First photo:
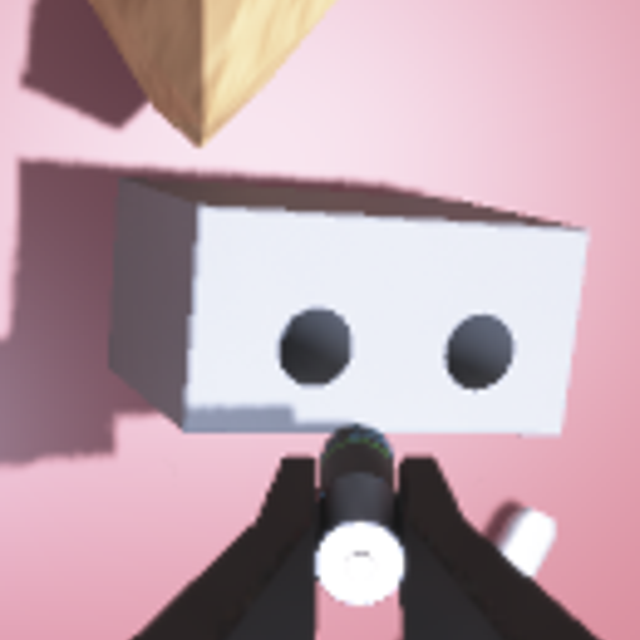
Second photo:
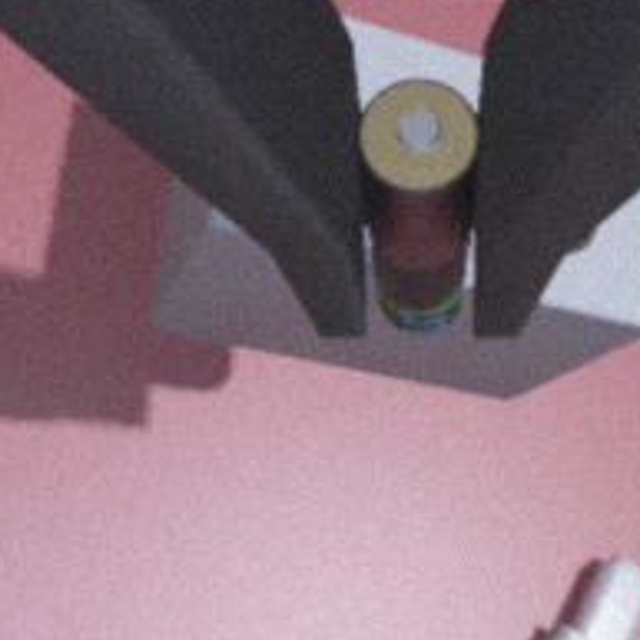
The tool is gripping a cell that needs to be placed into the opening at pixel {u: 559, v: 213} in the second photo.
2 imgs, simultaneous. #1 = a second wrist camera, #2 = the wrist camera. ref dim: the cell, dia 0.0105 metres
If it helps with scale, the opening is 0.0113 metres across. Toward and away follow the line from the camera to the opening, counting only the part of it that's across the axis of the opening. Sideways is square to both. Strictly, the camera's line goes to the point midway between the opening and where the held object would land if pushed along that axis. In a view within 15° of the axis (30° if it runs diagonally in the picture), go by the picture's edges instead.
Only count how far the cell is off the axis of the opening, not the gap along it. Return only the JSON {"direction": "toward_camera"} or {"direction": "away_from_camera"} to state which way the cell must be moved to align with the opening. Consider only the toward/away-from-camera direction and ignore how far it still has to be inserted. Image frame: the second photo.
{"direction": "away_from_camera"}

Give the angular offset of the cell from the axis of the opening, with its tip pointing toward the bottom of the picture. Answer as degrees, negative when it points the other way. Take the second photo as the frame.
13

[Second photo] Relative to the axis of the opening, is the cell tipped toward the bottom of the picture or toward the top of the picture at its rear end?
Up

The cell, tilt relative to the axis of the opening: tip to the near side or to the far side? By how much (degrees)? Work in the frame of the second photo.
Far side, 17 degrees

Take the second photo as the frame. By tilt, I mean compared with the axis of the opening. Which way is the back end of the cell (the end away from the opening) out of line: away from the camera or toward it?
Toward it
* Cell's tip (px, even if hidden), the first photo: (357, 458)
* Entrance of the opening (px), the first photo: (479, 352)
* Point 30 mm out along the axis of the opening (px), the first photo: (584, 396)
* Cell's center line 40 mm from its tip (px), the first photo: (359, 552)
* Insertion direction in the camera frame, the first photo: [-0.34, -0.29, 0.90]
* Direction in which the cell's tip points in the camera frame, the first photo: [0.03, -0.32, 0.95]
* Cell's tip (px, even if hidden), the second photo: (420, 293)
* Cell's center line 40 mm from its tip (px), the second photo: (418, 154)
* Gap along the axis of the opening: 2 mm
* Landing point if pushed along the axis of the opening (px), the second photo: (414, 297)
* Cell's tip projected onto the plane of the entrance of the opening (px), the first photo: (352, 455)

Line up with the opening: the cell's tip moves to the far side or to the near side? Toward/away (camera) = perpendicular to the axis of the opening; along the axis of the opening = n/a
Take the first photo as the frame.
Far side

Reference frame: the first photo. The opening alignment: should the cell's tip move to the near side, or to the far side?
Far side
